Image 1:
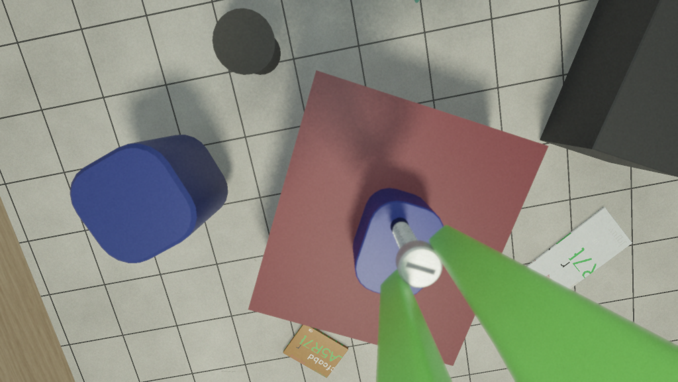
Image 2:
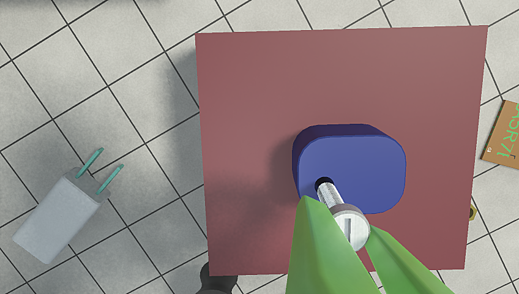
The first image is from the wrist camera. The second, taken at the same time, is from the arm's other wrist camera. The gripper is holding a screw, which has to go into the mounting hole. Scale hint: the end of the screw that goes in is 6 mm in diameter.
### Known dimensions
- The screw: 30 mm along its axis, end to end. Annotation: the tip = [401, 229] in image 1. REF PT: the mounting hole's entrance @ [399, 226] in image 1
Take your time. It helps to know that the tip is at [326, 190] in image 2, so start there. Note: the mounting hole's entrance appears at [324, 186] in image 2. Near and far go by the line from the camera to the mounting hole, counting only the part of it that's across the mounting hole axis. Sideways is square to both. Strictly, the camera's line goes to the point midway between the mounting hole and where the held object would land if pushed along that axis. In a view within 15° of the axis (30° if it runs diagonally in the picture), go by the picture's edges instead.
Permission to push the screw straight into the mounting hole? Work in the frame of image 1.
Yes. It's lined up and straight, so push it straight in.
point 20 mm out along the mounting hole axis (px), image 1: [410, 247]
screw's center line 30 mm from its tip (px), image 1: [420, 267]
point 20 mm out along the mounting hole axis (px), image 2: [336, 209]
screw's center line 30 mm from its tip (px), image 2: [346, 232]
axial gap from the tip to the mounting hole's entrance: 4.3 mm
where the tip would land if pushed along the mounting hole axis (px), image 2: [324, 186]
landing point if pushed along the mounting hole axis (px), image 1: [399, 225]
